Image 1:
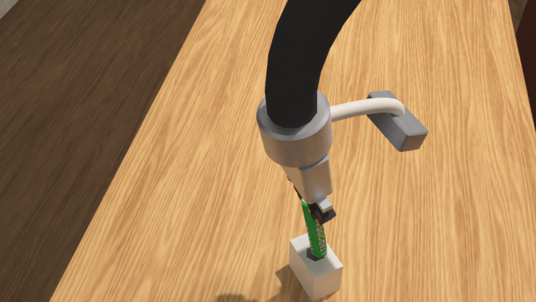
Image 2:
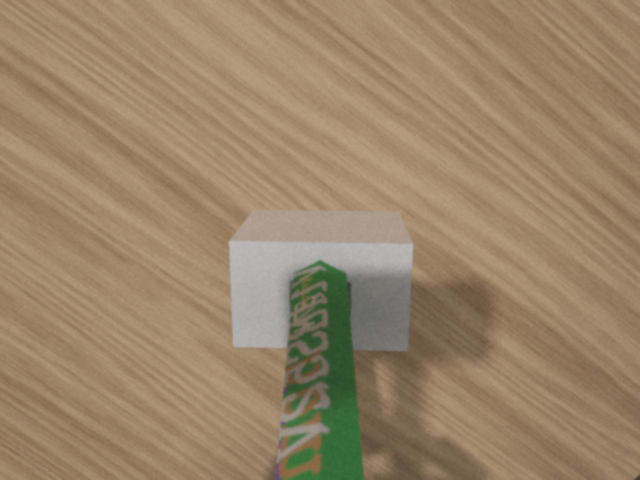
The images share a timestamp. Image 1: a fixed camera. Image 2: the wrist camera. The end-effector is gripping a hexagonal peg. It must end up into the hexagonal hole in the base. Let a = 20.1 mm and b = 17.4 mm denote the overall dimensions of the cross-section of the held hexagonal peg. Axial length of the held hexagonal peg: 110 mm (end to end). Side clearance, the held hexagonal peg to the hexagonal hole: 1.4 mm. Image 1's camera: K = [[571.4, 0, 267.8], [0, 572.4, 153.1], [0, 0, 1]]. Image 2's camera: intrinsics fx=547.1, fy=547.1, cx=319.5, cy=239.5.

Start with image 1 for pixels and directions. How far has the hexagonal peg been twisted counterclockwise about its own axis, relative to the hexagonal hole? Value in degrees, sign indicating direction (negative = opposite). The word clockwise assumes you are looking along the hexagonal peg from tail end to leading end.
0

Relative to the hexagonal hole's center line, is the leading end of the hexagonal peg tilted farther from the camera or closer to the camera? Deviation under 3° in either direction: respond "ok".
Farther

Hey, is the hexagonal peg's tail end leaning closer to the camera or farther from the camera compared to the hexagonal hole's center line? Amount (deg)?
9° closer

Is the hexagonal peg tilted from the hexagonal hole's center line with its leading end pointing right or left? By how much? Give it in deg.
8° right

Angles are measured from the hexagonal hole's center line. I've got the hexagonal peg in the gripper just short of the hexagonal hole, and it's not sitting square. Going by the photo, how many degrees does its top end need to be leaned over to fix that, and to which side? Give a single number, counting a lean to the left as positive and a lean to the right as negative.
-8°

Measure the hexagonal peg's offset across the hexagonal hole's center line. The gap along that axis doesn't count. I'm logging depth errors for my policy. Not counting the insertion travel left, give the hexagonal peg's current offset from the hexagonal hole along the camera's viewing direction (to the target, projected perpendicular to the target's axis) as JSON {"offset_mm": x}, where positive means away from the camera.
{"offset_mm": 3.0}

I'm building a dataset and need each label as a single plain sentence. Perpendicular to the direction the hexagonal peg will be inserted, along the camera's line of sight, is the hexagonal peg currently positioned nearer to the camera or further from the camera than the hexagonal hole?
It is positioned further from the camera.

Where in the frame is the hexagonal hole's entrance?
[315, 253]

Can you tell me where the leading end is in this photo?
[319, 250]

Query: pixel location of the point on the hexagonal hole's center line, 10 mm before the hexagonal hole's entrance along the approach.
[315, 248]

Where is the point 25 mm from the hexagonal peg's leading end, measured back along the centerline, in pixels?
[317, 240]

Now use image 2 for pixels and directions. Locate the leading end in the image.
[319, 286]

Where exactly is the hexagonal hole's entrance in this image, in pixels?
[320, 299]

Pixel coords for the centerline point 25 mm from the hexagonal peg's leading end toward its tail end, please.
[319, 331]

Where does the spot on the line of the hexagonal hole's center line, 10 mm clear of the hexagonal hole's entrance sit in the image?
[318, 310]

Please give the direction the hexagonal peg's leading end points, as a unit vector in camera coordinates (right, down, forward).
[0.00, -0.45, 0.89]

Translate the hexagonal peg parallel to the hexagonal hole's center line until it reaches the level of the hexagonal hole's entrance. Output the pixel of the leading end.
[320, 284]

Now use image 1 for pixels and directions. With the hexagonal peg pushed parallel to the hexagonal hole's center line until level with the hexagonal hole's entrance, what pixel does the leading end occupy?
[319, 251]
